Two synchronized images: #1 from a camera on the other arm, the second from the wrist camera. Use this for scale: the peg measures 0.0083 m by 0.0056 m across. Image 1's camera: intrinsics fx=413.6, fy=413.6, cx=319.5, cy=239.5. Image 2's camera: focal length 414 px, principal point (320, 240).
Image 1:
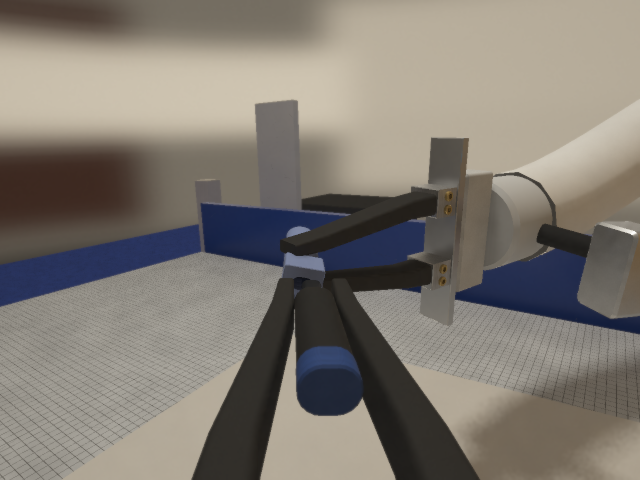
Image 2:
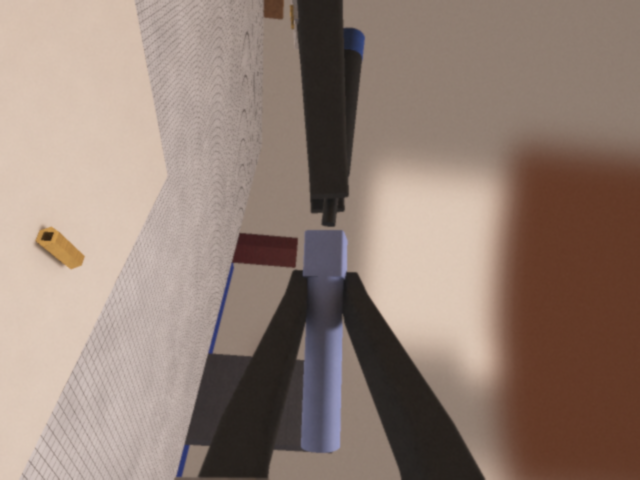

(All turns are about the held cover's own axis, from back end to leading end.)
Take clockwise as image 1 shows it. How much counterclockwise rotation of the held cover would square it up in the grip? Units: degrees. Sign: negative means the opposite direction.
+12
